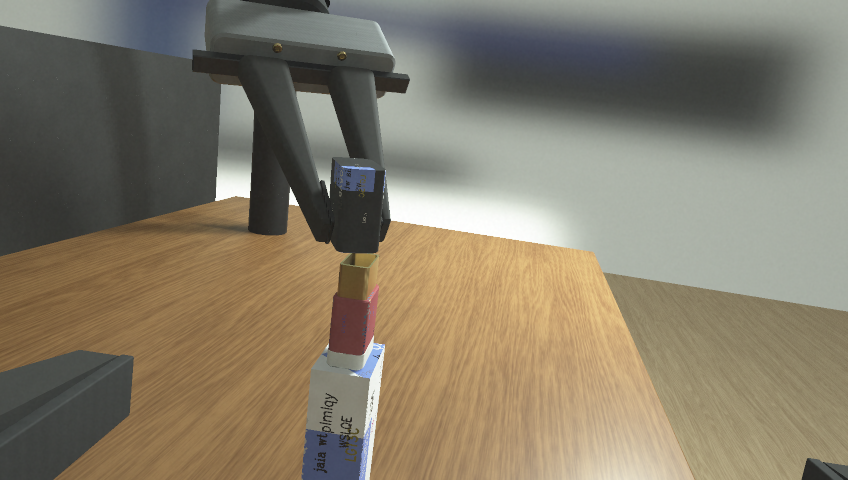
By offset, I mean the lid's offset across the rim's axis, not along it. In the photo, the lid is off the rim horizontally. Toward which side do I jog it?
The right side

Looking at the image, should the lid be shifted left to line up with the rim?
No

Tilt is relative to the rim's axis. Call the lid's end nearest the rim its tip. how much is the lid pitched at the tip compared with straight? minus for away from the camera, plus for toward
-2°

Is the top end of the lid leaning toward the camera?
Yes

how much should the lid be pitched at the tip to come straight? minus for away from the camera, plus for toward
+2°

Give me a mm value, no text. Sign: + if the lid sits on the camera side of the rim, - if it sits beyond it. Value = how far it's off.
14.5

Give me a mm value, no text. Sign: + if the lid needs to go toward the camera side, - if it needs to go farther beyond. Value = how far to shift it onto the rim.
-14.5
